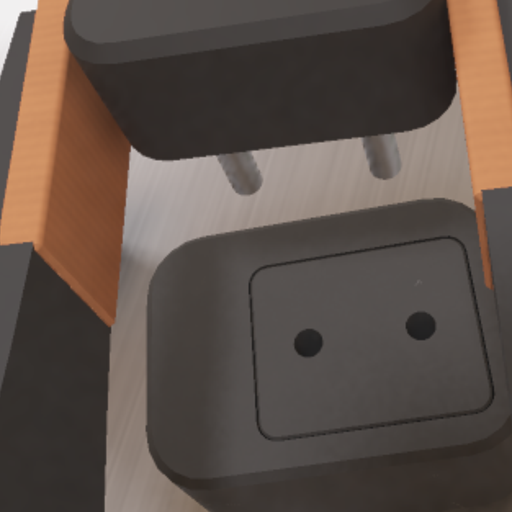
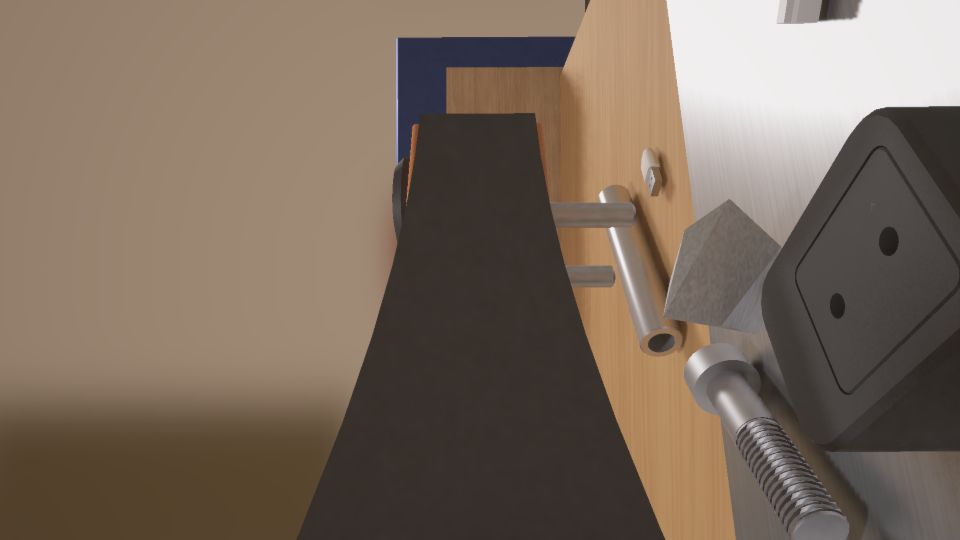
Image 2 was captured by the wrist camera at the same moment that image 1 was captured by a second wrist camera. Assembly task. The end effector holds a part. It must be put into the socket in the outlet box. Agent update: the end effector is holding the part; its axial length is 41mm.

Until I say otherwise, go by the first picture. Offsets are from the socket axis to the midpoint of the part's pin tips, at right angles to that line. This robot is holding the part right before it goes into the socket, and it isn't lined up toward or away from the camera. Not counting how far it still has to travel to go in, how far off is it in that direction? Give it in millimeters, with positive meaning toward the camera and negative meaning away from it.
-6 mm

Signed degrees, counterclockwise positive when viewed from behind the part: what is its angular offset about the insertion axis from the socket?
-3.6
